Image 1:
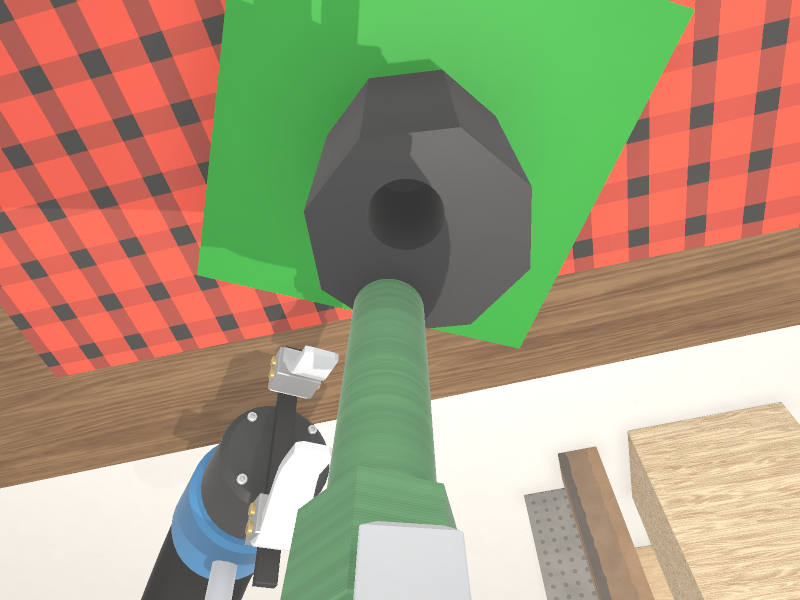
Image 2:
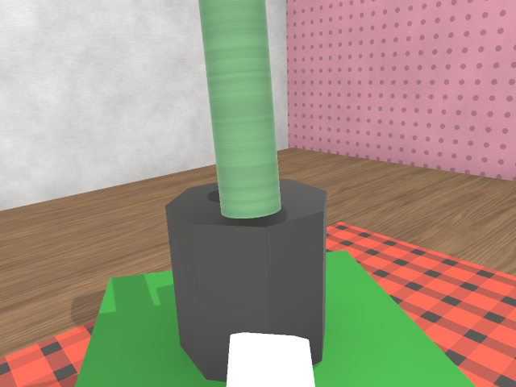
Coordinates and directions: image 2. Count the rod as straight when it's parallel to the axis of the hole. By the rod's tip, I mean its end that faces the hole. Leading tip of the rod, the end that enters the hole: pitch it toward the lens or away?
Away
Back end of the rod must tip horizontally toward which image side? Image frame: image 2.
Right
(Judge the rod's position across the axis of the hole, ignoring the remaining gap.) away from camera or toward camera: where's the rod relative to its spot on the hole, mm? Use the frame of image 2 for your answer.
toward camera, 33.1 mm
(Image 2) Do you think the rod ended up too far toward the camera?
Yes
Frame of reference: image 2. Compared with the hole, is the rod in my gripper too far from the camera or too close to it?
It's too close to the camera.
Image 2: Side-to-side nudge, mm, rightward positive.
-8.2 mm
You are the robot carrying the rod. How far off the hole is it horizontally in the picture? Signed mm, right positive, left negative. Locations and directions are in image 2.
+8.2 mm
